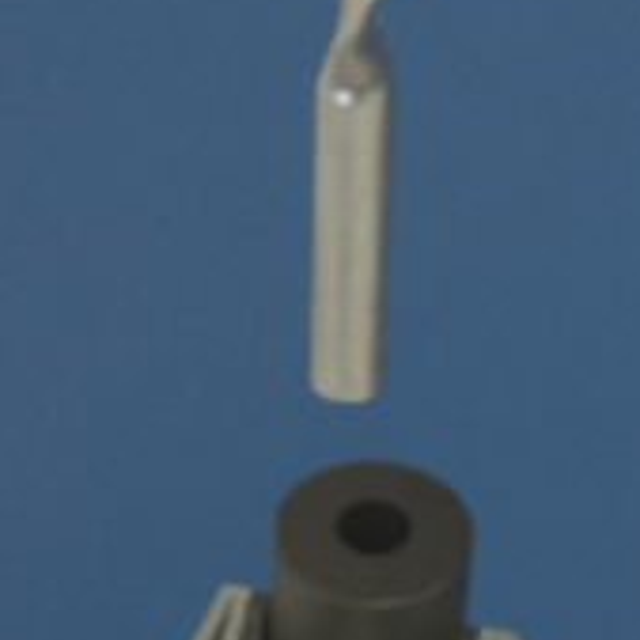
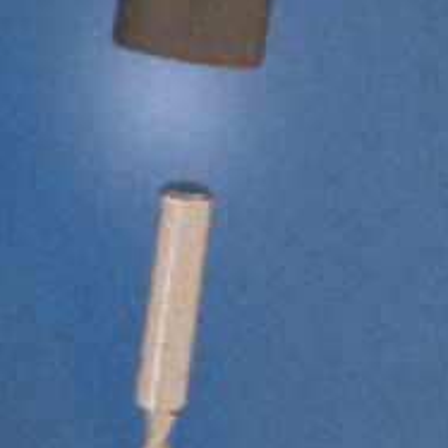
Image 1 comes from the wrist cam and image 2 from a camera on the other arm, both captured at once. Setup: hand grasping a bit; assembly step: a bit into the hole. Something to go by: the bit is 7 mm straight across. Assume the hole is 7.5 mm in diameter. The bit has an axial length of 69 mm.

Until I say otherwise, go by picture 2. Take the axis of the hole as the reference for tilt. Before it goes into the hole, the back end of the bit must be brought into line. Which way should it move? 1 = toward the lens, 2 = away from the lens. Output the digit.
1
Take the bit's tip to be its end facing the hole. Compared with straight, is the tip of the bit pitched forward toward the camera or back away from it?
The tip is pitched forward toward the camera.
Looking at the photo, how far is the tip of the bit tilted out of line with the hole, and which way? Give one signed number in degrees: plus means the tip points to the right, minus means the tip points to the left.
-2°
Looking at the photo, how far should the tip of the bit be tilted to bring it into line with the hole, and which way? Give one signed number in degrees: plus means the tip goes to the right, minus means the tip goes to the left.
2°
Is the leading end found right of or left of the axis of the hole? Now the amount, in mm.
right, 3 mm
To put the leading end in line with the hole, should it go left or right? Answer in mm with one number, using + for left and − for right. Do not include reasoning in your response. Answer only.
3
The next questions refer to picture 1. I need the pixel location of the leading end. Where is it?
(347, 385)
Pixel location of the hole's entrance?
(373, 527)
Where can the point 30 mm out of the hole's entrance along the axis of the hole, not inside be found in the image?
(386, 275)
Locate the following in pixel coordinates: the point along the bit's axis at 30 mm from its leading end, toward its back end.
(356, 91)
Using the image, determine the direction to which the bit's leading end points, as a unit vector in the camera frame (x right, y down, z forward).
[-0.05, 0.91, 0.40]
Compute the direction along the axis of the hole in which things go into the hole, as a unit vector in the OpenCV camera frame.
[-0.06, 0.88, 0.47]
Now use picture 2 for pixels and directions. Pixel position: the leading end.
(187, 187)
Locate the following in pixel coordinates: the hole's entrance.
(186, 54)
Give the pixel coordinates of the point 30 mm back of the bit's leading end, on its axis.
(159, 395)
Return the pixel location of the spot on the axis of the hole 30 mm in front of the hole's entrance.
(150, 274)
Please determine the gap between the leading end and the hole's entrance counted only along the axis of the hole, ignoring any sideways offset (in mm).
17 mm
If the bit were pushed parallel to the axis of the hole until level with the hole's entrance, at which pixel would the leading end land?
(208, 58)
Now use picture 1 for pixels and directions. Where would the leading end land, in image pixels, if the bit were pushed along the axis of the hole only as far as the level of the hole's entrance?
(342, 524)
